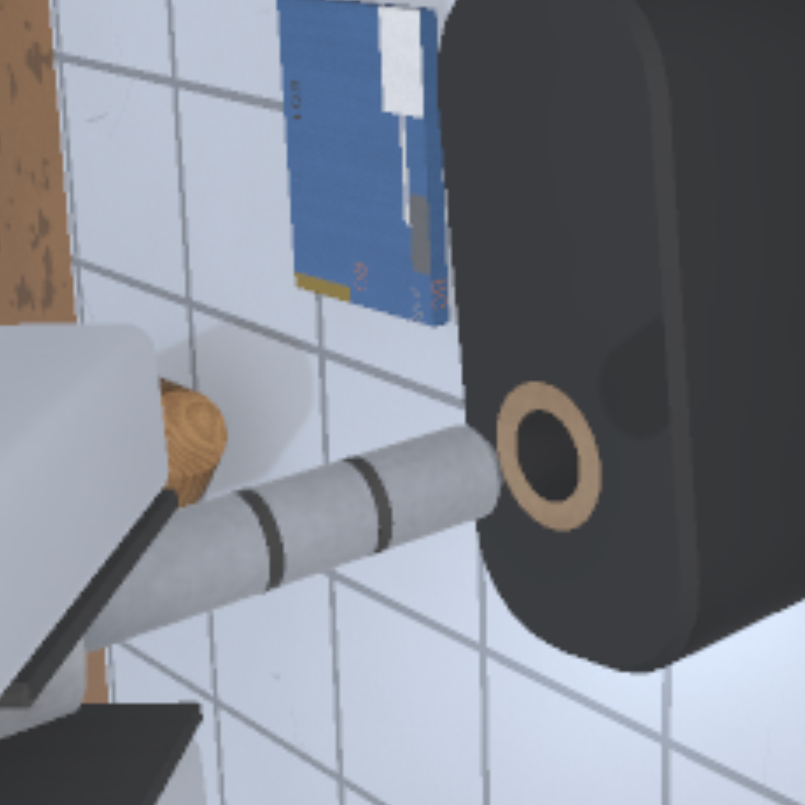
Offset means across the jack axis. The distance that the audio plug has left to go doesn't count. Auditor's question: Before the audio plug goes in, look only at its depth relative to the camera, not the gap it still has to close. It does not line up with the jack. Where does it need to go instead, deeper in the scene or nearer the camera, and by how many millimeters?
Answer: Deeper in the scene, 2 mm

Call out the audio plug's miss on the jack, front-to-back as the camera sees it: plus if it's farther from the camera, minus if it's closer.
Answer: -2 mm

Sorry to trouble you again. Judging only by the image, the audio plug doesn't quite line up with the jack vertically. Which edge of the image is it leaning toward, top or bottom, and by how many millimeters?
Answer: Top, 1 mm

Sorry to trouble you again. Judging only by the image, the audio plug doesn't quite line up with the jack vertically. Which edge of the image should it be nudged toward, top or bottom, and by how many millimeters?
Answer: Bottom, 1 mm

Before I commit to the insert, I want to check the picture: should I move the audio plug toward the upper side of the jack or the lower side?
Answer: Move it toward the lower side in the picture.

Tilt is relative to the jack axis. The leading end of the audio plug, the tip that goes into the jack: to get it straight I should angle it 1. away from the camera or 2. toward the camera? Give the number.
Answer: 1

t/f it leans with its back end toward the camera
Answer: false

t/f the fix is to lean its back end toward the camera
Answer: true
